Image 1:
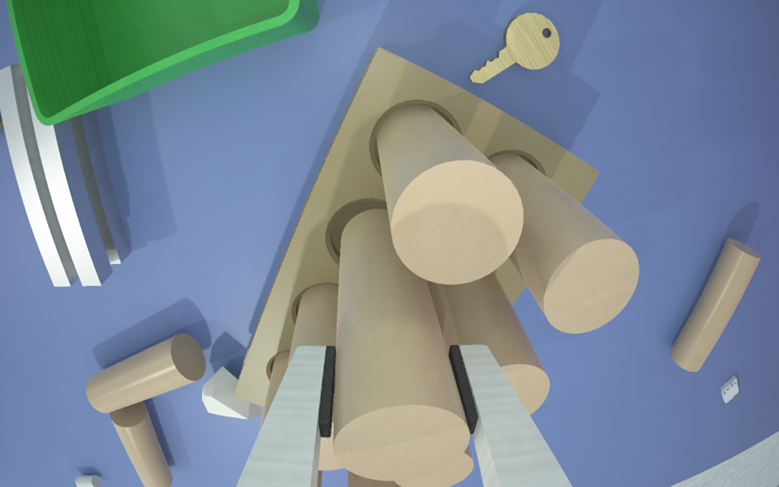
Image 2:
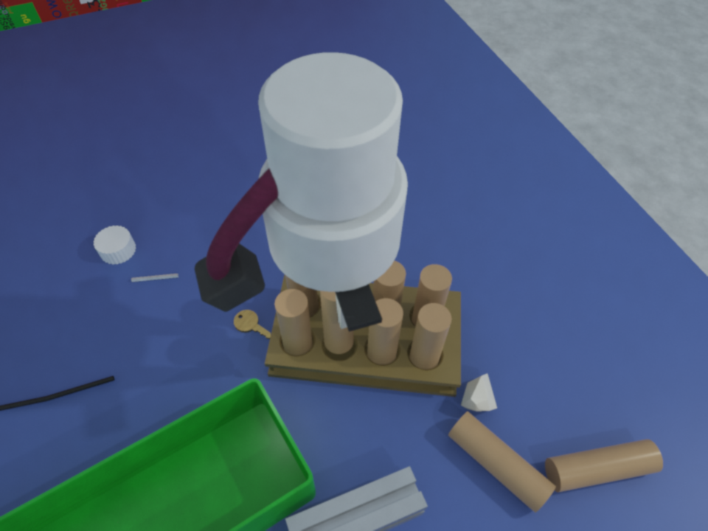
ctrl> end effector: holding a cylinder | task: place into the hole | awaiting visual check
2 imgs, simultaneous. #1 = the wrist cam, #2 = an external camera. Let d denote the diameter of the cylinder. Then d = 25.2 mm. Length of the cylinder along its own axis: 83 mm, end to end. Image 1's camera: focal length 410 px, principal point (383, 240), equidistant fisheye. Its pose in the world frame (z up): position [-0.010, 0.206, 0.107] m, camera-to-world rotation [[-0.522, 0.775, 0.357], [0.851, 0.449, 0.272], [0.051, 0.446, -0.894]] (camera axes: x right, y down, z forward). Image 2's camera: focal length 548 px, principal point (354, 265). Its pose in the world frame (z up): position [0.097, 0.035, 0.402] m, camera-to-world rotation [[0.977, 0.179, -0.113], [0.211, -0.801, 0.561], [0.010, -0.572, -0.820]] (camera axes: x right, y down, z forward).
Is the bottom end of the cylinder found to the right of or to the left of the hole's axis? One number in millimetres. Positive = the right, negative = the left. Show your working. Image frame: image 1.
Tip at (377, 242), hole at (369, 239)
Gap along the axis ≈ 1.9 mm
Pushed straight in, it lands at (377, 239)
Its miss has a component of 7.8 px to the right
Scale that way ≈ 2.85 px/mm
Offset = 7.8 / 2.85 = 2.7 mm
=> 2.7

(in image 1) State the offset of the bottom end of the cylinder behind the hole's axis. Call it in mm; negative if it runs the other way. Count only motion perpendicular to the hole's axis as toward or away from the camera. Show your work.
Image 1: tip at (377, 242), hole at (369, 239)
Image 2: tip at (338, 340), hole at (339, 344)
Let g be the gap along the axis, d the offset away from image 1's camera, and s the offset to the right in image 1
s ≈ 2.7 mm
In image 1 it looks 1.2 mm out along the axis: 0.44 g + 0.9 d - 0.02 s = 1.2
In image 2 it looks -0.5 mm across the axis (right is positive): 0.94 d - 0.34 s = -0.5
Solving: g = 1.9 mm, d = 0.4 mm
=> 0.4

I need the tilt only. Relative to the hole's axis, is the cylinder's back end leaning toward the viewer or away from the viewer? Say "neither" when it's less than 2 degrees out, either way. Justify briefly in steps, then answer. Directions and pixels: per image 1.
If it were straight, the cylinder would be seen about 27° from end-on
It's seen about 27° from end-on
Its back end leans 27 - 27 = 0°
=> neither

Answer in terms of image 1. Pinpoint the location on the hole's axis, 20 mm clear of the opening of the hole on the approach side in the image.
(370, 268)

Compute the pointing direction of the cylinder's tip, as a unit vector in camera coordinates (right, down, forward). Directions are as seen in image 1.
[-0.07, -0.45, 0.89]

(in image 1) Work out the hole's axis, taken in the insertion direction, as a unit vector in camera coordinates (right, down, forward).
[-0.05, -0.45, 0.89]

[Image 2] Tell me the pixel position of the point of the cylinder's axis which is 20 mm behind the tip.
(338, 329)

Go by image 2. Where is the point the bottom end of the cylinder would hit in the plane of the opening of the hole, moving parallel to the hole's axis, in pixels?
(338, 341)

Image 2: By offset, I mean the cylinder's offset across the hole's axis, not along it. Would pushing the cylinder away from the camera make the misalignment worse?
Yes

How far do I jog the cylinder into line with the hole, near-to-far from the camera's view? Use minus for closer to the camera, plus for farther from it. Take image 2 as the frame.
-2.7 mm
